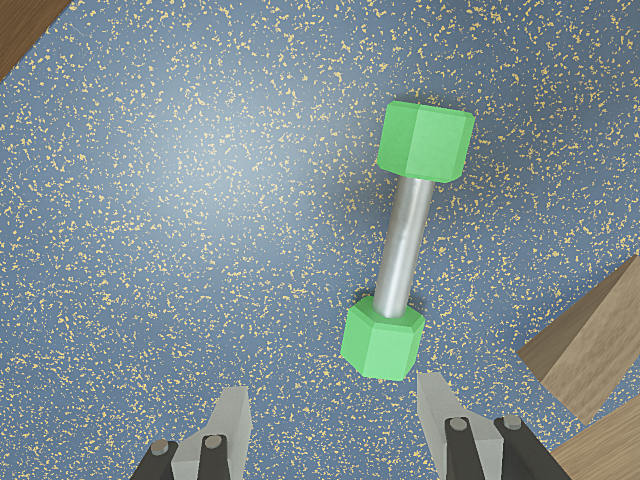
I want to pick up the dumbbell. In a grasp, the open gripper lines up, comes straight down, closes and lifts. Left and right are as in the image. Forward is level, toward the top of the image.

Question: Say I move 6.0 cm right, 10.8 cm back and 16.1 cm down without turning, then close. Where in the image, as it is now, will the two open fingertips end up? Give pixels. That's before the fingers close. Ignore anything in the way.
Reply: (362, 386) and (439, 381)

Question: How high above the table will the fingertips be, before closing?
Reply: 2.9 cm

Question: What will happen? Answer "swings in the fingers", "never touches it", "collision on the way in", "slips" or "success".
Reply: never touches it

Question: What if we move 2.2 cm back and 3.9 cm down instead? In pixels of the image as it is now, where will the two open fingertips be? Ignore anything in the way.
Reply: (263, 390) and (394, 381)

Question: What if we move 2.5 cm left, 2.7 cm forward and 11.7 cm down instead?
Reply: (230, 232) and (331, 225)
